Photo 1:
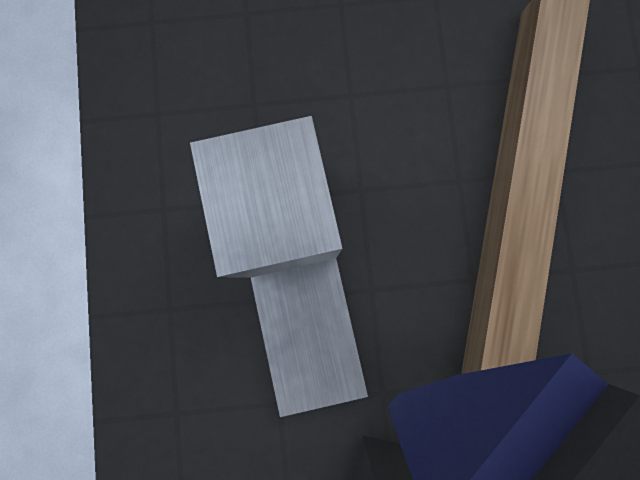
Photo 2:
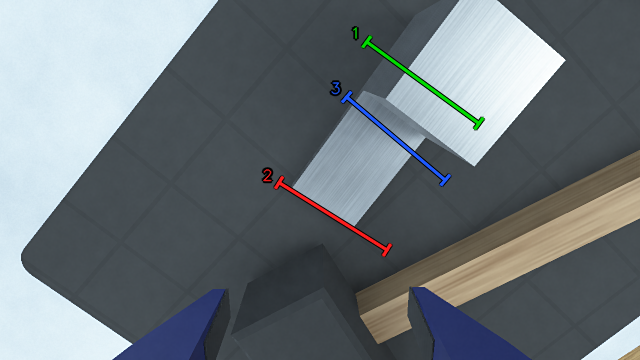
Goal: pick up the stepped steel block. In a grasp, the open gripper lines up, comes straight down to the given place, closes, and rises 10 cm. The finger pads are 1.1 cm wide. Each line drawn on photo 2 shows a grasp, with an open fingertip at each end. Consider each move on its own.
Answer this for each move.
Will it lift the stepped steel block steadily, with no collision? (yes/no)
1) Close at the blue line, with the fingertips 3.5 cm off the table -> no
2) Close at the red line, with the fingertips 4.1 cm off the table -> no
